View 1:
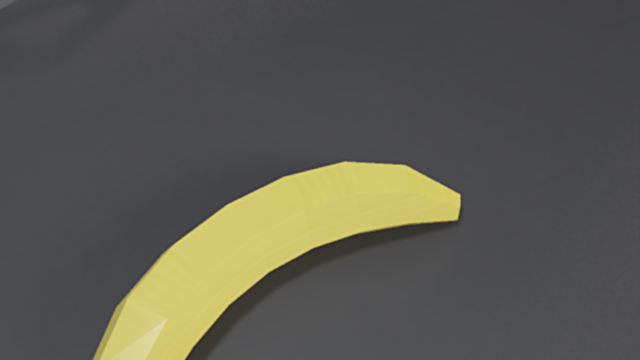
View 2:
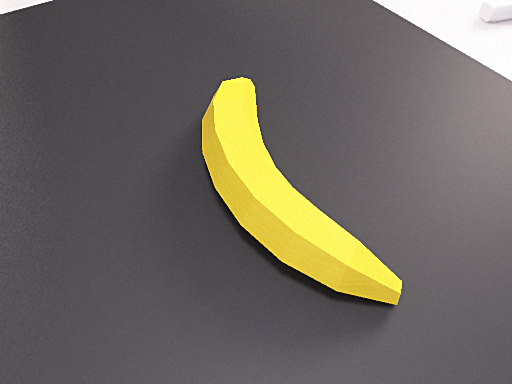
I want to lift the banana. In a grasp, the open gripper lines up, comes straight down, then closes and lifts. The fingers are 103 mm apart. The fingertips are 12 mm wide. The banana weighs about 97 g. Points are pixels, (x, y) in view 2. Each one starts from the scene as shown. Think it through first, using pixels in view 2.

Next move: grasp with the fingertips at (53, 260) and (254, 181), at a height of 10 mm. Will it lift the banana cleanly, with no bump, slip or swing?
Way in: a finger hits the banana at (253, 153).
Answer: No.

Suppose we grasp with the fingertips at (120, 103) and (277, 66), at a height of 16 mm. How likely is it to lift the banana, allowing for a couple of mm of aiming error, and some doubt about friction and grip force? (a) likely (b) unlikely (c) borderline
Way in: clear.
The fingers overlap it by 2 mm from their tips.
They meet a corner or a slope.
That's too steep for friction to hold.
Answer: b
